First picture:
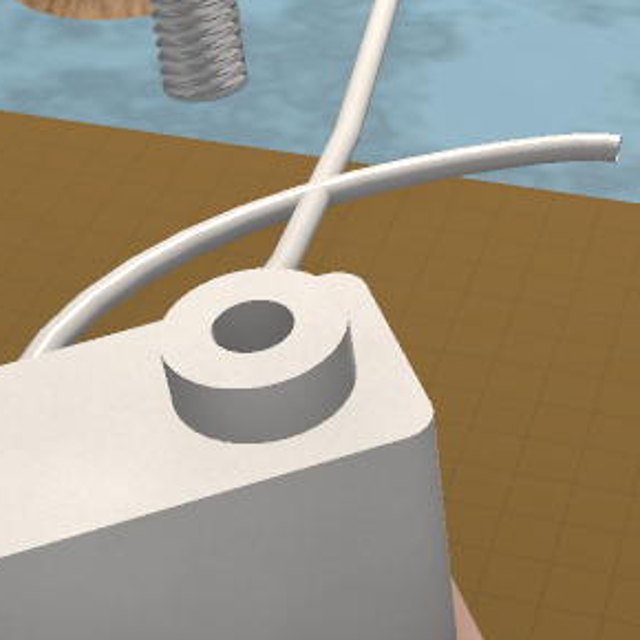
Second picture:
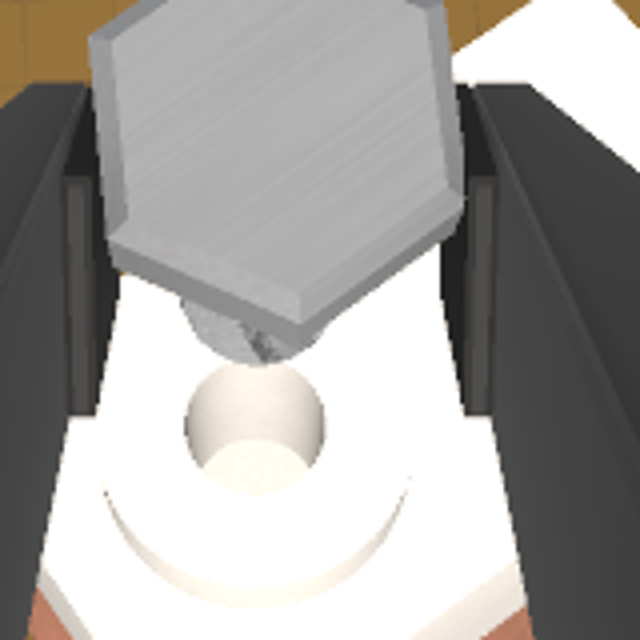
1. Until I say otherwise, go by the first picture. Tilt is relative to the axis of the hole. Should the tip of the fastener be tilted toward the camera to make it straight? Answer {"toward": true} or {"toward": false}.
{"toward": false}
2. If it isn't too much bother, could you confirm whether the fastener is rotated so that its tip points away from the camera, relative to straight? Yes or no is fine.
No
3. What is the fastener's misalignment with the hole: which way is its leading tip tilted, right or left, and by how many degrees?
Left, 3 degrees
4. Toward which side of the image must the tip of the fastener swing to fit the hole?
Right
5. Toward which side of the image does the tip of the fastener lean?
Left
